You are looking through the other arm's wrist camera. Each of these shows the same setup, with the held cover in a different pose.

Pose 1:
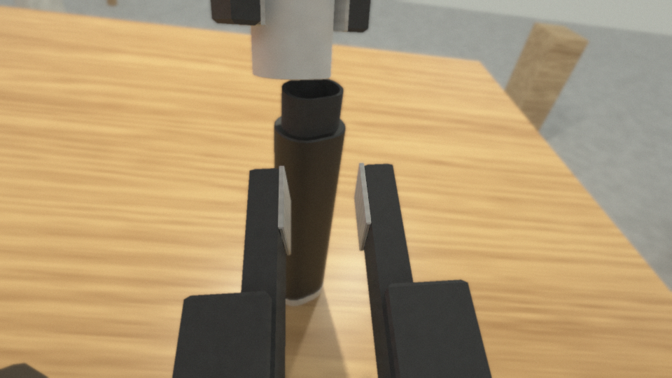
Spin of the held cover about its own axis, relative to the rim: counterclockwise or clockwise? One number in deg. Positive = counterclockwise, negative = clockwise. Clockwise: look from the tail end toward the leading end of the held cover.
5

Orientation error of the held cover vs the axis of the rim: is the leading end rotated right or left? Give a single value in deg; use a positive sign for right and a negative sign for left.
2

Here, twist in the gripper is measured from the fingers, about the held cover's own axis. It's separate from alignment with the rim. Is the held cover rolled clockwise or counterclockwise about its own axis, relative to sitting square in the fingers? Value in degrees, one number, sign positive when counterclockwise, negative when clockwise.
5

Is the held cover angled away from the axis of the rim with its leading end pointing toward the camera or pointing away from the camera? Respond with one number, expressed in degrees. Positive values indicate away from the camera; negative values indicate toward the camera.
-17

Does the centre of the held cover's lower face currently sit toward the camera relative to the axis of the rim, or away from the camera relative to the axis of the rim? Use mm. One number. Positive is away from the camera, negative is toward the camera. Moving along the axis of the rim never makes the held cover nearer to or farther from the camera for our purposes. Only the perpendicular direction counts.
-1.5
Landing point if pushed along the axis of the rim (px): [292, 88]

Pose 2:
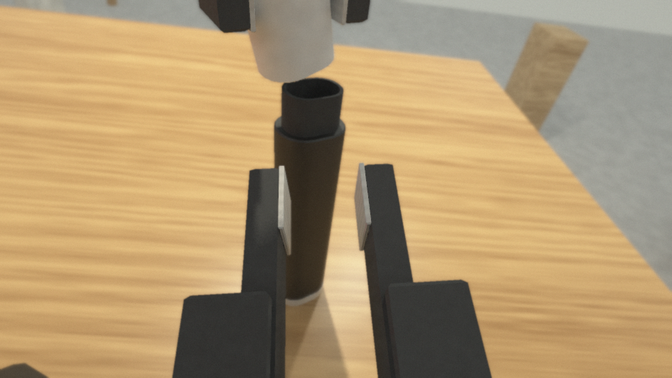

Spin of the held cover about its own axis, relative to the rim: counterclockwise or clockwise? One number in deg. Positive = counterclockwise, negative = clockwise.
10

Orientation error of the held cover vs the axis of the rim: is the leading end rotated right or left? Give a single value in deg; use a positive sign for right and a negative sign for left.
11

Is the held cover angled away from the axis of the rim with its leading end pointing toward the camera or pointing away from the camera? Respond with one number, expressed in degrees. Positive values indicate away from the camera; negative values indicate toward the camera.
8

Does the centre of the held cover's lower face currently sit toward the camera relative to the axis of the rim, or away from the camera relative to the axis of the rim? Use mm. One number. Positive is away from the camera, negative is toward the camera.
1.3
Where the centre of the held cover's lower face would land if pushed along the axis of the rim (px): [295, 85]
